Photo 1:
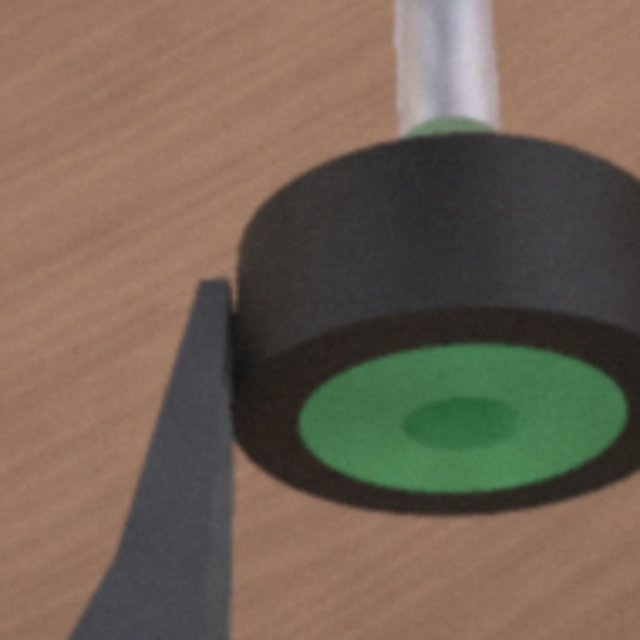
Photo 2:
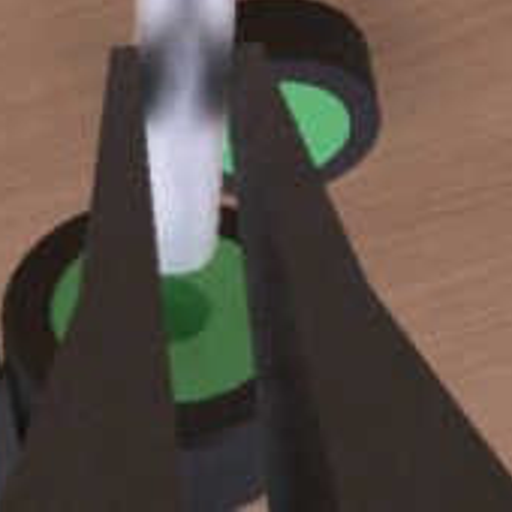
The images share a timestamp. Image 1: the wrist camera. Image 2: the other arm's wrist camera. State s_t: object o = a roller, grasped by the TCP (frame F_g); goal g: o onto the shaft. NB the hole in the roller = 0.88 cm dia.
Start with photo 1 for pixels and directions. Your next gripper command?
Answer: It's lined up and straight, so push it straight on.

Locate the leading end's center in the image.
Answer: (456, 255)

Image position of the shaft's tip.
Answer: (450, 146)

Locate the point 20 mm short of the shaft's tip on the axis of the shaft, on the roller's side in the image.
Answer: (460, 360)

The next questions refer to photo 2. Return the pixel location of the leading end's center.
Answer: (168, 309)

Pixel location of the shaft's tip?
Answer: (172, 242)

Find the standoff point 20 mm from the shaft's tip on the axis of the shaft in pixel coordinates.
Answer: (165, 364)

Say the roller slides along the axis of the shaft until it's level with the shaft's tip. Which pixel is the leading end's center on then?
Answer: (172, 241)

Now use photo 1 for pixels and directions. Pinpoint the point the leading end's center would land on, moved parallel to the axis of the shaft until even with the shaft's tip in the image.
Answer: (451, 147)

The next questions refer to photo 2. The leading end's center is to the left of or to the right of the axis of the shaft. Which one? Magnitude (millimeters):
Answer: 0.0 mm
